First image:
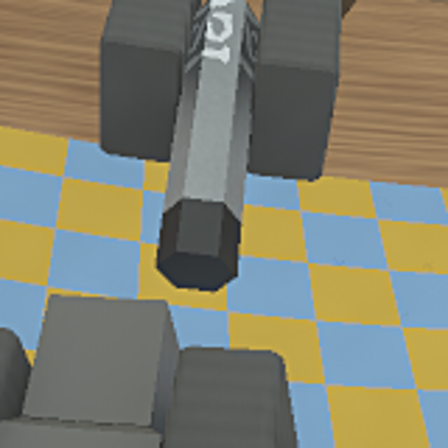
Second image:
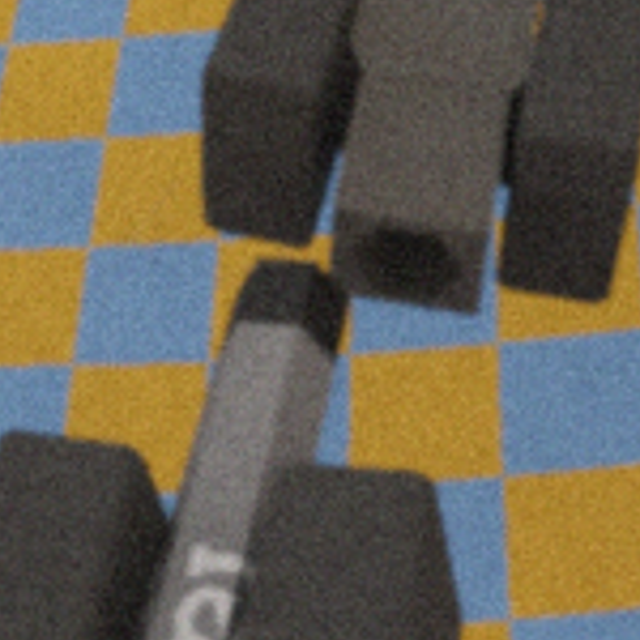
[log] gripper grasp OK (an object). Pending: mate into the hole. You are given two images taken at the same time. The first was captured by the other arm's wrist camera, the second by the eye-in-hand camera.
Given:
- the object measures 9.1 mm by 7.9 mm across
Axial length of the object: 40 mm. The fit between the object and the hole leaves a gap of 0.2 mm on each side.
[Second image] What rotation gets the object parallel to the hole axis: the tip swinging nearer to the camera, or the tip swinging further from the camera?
Nearer

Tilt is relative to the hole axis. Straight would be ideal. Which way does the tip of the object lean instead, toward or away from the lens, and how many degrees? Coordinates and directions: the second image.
Away from the lens, 6°

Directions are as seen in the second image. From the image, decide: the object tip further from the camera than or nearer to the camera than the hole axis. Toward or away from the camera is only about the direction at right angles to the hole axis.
Nearer

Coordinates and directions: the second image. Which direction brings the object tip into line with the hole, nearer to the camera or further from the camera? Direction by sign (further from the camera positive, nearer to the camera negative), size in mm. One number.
+1.0

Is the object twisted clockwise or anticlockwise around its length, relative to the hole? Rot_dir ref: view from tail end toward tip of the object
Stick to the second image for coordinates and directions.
Anticlockwise

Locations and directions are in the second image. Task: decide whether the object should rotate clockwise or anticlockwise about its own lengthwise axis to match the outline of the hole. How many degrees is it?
Clockwise, 10 degrees
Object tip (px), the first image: (195, 272)
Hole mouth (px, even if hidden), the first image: (118, 326)
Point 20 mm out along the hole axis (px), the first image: (142, 192)
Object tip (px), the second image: (293, 295)
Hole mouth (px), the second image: (406, 264)
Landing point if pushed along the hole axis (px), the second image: (308, 233)
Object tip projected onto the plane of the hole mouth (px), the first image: (189, 320)
